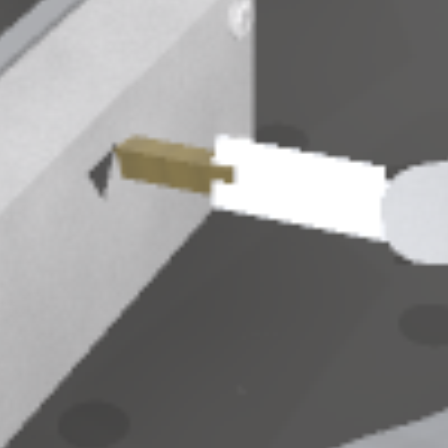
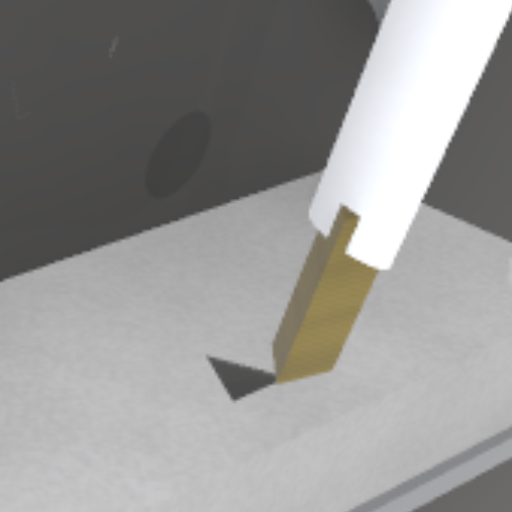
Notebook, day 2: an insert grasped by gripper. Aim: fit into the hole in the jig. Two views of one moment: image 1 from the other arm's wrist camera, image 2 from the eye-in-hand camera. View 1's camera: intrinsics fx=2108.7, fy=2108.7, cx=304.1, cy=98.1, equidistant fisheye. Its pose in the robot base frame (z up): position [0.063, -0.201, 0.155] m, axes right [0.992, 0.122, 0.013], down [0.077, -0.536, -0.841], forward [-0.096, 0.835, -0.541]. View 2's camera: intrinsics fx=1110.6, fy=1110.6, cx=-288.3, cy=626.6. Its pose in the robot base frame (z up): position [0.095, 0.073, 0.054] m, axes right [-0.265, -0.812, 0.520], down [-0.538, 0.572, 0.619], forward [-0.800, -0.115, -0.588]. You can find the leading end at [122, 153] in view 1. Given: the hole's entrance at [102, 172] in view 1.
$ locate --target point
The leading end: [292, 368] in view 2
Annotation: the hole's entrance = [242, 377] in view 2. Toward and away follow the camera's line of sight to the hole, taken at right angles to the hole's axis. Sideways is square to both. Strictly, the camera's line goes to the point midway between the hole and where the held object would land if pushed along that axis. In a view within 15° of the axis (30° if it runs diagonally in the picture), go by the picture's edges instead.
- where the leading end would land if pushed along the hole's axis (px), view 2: [279, 398]

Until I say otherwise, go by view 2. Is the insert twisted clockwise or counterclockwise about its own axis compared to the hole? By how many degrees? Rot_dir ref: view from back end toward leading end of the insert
15° clockwise

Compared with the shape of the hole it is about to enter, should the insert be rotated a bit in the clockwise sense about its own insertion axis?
No
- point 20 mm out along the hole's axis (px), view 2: [331, 159]

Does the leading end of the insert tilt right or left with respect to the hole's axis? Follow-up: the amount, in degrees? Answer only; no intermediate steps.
1° right

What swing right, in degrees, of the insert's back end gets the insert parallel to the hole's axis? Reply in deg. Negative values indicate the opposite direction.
1
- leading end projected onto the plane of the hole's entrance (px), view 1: [100, 146]

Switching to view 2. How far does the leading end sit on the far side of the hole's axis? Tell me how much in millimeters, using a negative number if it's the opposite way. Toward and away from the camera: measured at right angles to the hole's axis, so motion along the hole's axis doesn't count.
-1.7

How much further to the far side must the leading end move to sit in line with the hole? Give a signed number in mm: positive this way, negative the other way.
1.7
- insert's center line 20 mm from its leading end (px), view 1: [275, 183]

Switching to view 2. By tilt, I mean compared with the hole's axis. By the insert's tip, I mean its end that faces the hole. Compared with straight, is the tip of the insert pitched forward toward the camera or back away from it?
The tip is pitched back away from the camera.
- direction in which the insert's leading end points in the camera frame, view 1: [-0.94, -0.17, 0.30]
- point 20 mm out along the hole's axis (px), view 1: [246, 214]
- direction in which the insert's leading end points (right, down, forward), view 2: [0.05, 0.63, 0.77]

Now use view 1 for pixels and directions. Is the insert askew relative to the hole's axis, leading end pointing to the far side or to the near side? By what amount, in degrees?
3° to the near side

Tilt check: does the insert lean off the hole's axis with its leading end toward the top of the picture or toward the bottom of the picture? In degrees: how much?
5° down
